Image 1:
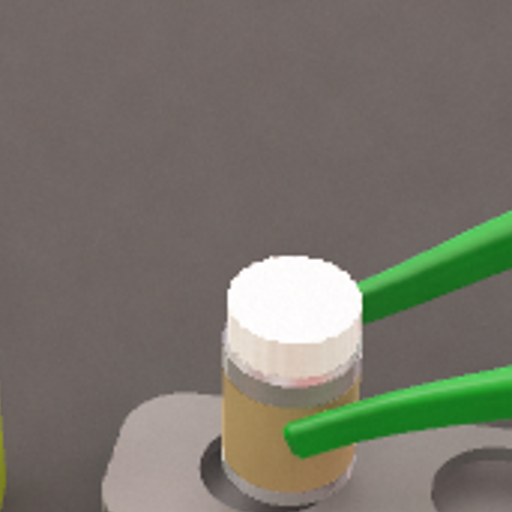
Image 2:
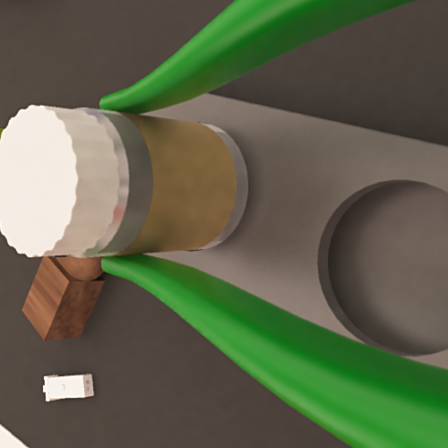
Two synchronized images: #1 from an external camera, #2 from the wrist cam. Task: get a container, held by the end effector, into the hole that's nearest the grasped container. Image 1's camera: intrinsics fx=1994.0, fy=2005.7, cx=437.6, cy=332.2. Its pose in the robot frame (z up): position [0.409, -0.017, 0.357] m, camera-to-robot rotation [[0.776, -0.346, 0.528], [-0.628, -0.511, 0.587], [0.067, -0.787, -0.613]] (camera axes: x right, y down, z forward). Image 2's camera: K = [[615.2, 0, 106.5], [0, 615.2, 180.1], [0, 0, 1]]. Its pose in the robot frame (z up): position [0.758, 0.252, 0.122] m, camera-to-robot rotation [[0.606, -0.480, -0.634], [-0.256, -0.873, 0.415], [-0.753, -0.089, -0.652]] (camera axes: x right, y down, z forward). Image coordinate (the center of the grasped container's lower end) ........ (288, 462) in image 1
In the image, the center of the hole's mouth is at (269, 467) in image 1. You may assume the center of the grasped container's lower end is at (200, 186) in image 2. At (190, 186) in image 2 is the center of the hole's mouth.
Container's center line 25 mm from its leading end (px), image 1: (290, 397)
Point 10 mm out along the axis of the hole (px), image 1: (270, 440)
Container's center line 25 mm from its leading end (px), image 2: (139, 184)
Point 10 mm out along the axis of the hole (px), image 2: (167, 183)
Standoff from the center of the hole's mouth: 0.13 cm
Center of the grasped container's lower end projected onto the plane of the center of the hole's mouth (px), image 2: (203, 186)
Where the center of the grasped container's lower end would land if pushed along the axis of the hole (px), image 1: (288, 466)
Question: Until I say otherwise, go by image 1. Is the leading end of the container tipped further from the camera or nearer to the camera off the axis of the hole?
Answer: Further
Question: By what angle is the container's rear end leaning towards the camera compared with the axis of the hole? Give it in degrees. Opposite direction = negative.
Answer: 4
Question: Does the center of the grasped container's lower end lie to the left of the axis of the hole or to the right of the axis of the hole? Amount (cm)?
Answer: 0.51 cm right
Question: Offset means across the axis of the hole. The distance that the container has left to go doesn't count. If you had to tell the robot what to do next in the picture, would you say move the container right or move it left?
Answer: I'd say move it left.
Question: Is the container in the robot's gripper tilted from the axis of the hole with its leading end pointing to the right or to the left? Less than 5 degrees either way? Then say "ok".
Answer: ok
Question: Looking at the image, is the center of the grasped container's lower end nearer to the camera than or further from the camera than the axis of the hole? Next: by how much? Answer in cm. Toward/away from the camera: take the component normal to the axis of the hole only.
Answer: 0.06 cm further
